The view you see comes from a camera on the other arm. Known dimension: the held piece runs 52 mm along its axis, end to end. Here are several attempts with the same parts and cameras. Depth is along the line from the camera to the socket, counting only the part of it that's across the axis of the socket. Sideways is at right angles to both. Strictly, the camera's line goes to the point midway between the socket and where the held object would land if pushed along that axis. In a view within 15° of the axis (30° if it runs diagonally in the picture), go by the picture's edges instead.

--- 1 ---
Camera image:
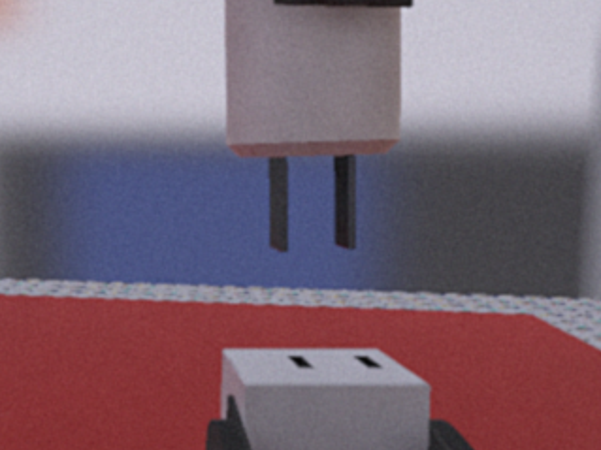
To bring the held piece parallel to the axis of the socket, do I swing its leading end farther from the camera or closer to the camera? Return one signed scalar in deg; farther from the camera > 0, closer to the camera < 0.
-1

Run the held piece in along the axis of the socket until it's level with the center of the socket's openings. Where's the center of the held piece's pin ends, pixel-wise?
(309, 359)

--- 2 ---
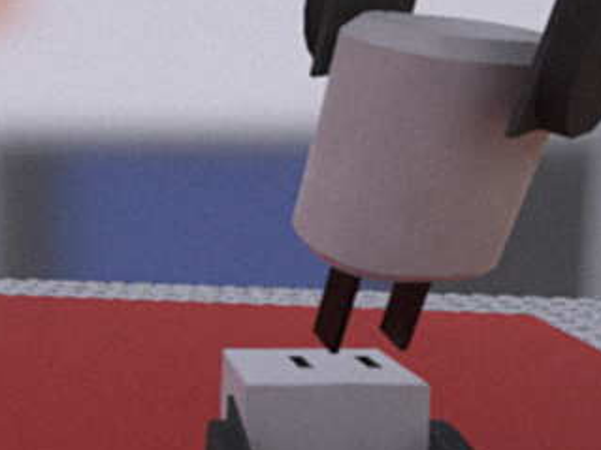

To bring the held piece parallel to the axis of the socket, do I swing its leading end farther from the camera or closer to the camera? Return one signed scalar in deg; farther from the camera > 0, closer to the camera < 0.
-18

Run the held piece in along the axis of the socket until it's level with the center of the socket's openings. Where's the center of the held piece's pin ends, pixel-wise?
(357, 385)
